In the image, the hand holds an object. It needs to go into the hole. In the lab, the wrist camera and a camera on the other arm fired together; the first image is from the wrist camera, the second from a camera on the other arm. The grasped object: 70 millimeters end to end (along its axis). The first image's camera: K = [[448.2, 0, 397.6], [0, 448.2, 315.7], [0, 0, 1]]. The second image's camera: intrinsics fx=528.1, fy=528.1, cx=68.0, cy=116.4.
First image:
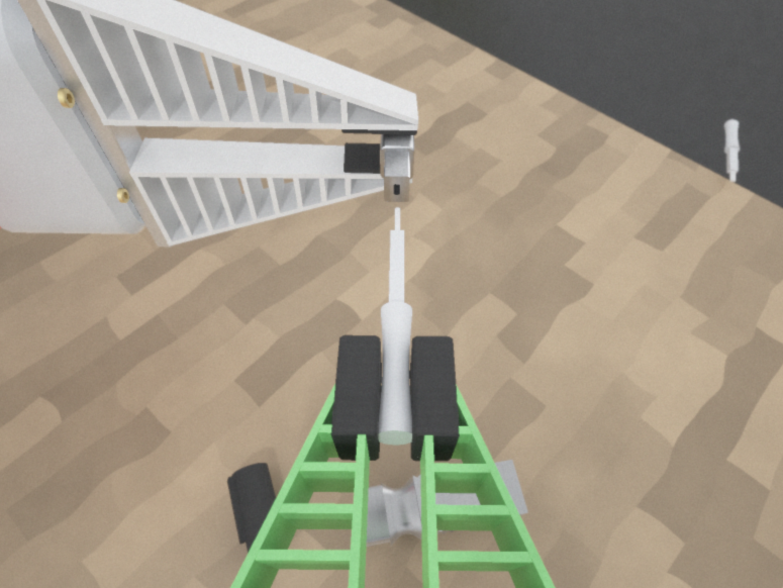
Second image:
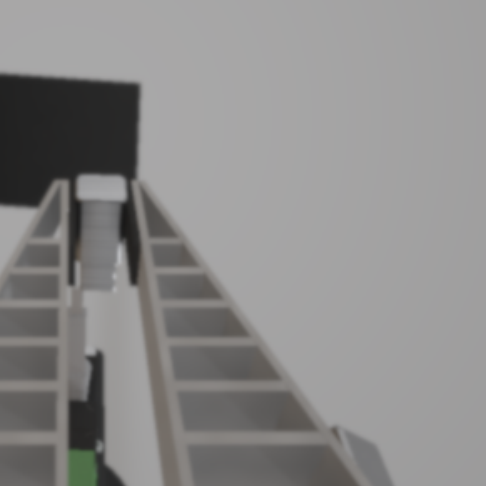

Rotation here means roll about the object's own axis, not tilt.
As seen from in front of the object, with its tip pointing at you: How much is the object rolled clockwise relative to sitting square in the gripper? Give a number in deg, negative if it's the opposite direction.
0

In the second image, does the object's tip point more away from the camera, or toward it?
Toward

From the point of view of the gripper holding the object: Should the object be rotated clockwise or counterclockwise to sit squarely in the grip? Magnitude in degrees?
0°
